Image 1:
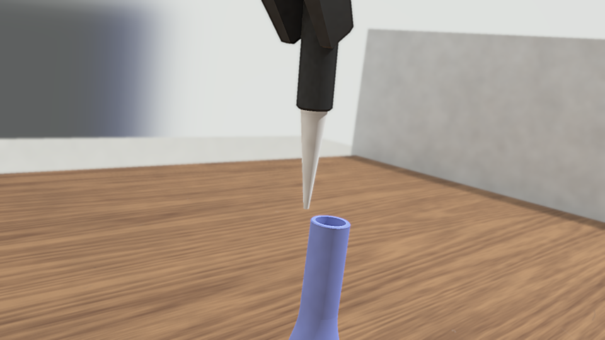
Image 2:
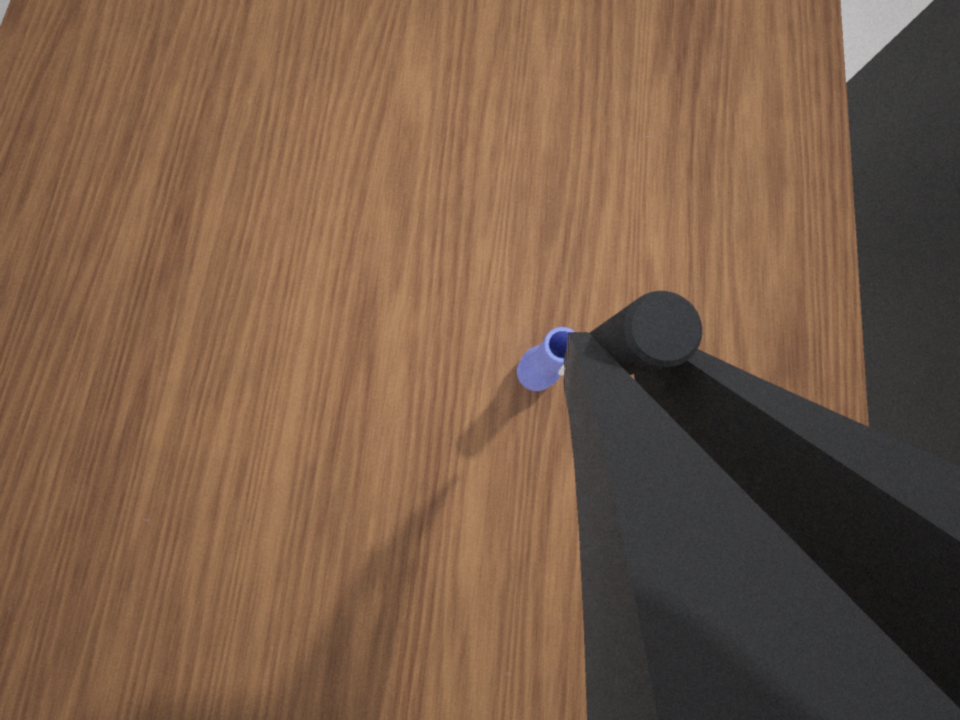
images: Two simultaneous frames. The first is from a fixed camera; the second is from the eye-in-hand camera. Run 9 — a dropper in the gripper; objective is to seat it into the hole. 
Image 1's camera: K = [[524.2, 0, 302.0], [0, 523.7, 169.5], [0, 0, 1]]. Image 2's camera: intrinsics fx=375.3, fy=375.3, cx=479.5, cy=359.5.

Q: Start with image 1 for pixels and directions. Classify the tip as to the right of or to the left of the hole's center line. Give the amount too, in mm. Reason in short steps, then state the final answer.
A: Tip at (306, 208), hole at (330, 221)
Gap along the axis ≈ 6.8 mm
Pushed straight in, it lands at (304, 224)
Its miss has a component of 25.9 px to the left
Scale that way ≈ 2.46 px/mm
Offset = 25.9 / 2.46 = 10.5 mm
Final answer: Left, 10.5 mm
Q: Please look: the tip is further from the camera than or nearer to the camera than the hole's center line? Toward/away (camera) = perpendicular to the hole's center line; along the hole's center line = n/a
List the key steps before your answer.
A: Image 1: tip at (306, 208), hole at (330, 221)
Image 2: tip at (560, 372), hole at (562, 344)
Let g be the gap along the axis, d the offset away from image 1's camera, and s the offset to the right in image 1
s ≈ -10.5 mm
In image 1 it looks 3.7 mm out along the axis: 0.96 g + 0.28 d + 0.01 s = 3.7
In image 2 it looks 7.8 mm across the axis (right is positive): -0.99 d + 0.14 s = 7.8
Solving: g = 6.7 mm, d = -9.4 mm
Final answer: Nearer
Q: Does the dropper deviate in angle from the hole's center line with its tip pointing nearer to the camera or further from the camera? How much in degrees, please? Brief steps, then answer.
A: If it were straight, the dropper would be seen about 74° from end-on
It's seen about 72° from end-on
Its upper end leans 74 - 72 = 2° nearer to the camera, so its tip points further from the camera
Final answer: Further, 2°
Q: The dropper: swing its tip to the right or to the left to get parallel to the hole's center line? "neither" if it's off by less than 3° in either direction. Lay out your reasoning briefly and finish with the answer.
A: Tip at (306, 208)
50 mm back along its center line: (316, 80)
If it were straight, that would be at (321, 81)
The difference has a component of 5.0 px to the left
At about 2.66 px/mm, that's 5.0 / 2.66 = 1.9 mm
Its upper end leans asin(1.9 / 50) = 2° that way, so its tip points to the right
Final answer: neither
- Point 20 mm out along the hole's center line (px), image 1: (336, 174)
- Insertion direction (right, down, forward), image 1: [-0.12, 0.97, 0.20]
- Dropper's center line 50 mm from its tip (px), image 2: (593, 358)
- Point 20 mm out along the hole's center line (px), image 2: (573, 334)
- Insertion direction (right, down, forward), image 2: [0.01, 0.17, 0.99]
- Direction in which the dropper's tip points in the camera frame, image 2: [0.02, 0.12, 0.99]
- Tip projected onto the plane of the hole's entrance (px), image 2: (557, 374)
